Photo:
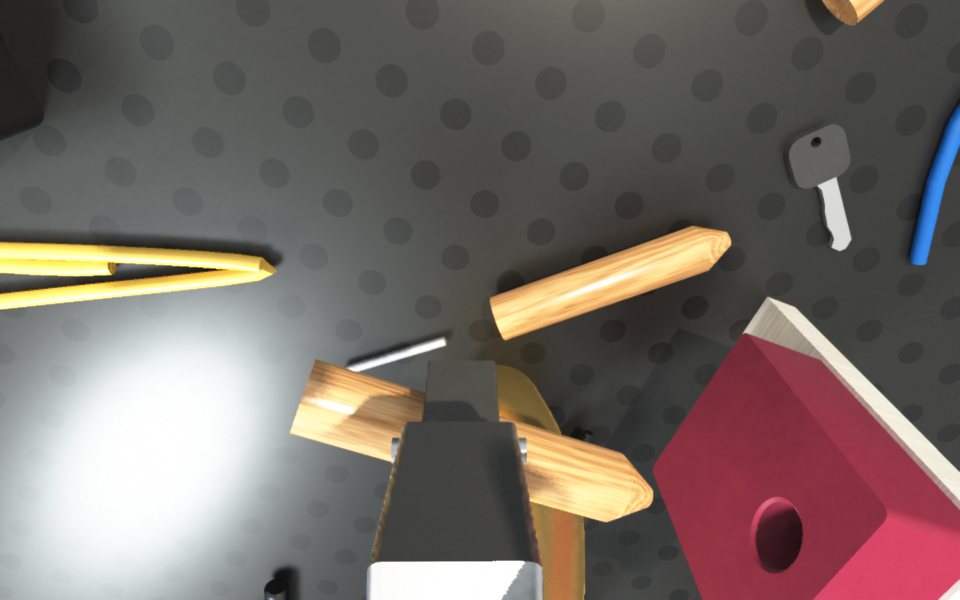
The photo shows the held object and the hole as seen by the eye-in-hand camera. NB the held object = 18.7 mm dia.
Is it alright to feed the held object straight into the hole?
Yes. It's lined up and straight, so push it straight in.
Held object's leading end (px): [647, 497]
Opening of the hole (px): [775, 534]
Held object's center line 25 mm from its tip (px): [565, 472]
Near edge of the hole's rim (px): [799, 541]
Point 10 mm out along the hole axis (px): [745, 525]
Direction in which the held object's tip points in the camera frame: [0.93, 0.32, 0.20]
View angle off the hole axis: 50 deg
